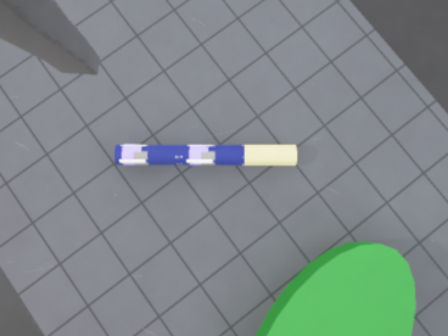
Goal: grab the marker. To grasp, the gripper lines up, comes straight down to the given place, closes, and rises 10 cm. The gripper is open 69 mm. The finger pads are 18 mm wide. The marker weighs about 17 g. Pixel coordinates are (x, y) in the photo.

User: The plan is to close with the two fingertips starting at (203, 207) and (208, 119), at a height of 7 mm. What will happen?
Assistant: It's held firmly, and lifts cleanly.
